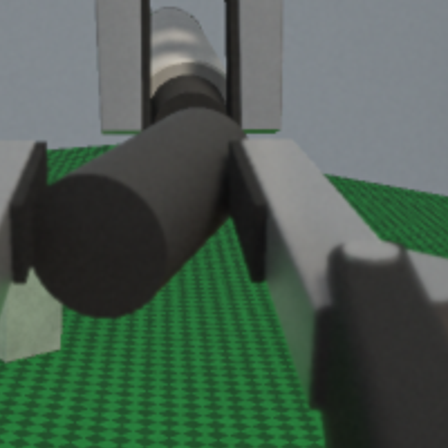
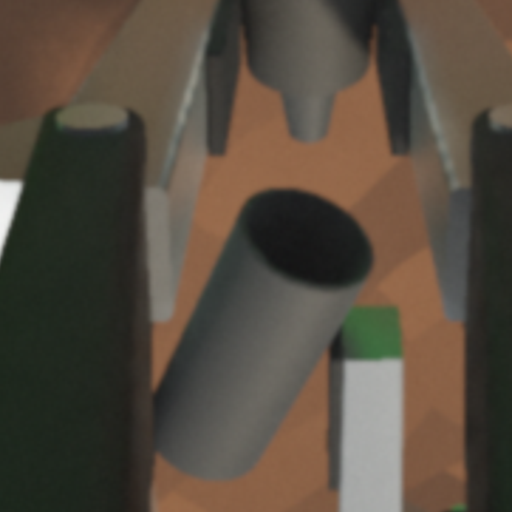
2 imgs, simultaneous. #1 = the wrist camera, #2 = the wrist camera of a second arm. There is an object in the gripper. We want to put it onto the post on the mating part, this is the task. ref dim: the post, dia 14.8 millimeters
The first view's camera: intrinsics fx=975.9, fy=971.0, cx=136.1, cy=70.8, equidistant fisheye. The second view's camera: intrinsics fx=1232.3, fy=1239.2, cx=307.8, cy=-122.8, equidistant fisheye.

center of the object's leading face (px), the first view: x=200, y=164
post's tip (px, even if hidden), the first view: x=194, y=142
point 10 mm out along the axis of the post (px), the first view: x=198, y=156
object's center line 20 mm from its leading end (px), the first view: x=155, y=199
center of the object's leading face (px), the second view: x=308, y=236
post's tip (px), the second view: x=308, y=130
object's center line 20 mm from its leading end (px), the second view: x=252, y=341
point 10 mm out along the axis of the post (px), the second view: x=308, y=198
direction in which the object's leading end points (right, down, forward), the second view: [0.35, -0.84, -0.42]
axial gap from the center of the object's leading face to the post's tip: 15.8 mm
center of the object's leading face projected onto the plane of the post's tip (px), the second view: x=308, y=132
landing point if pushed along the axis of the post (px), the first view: x=194, y=140
